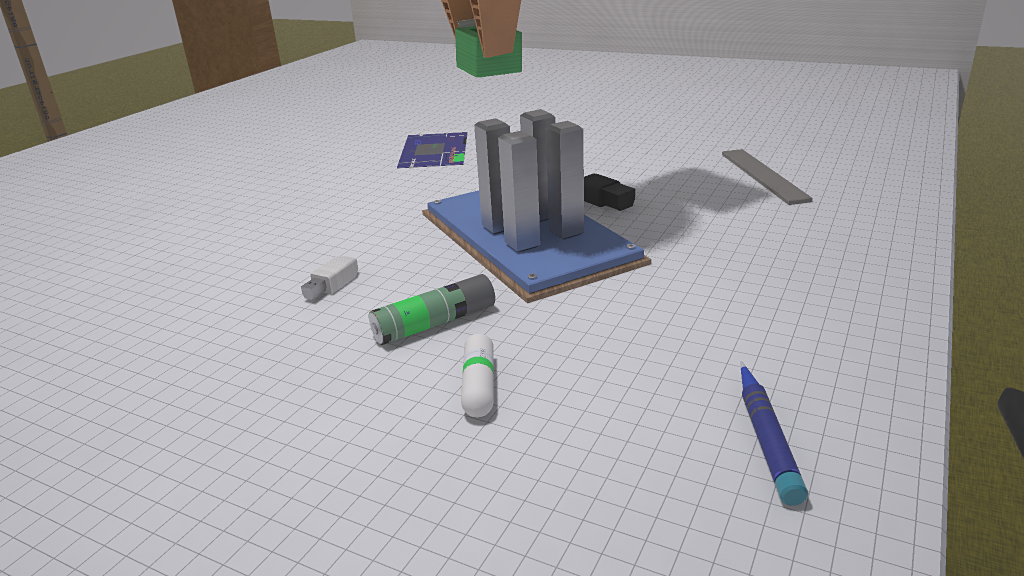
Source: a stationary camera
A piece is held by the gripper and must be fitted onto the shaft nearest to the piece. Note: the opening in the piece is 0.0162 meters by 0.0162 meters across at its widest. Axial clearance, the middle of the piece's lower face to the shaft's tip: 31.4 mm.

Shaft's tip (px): (491,122)
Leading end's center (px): (488,69)
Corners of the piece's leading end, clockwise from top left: (455,66), (500,61), (522,72), (476,78)
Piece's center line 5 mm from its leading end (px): (488,60)
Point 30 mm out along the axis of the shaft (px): (488,70)
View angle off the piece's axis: 76 degrees
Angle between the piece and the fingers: 6 degrees
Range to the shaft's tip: 46.0 cm
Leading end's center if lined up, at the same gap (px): (488,67)
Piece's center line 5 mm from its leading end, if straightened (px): (488,60)
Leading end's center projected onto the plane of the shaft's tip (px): (492,124)

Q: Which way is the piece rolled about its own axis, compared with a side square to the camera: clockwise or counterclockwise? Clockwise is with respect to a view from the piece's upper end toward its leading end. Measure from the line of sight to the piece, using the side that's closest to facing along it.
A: Counterclockwise

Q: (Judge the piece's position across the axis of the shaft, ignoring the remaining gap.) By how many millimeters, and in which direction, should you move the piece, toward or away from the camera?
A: 4.1 mm away from the camera

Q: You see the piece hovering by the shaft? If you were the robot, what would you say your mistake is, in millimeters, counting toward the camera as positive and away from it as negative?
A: +4.1 mm

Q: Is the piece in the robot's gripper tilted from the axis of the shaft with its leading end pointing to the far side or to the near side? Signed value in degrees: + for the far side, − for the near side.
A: 1
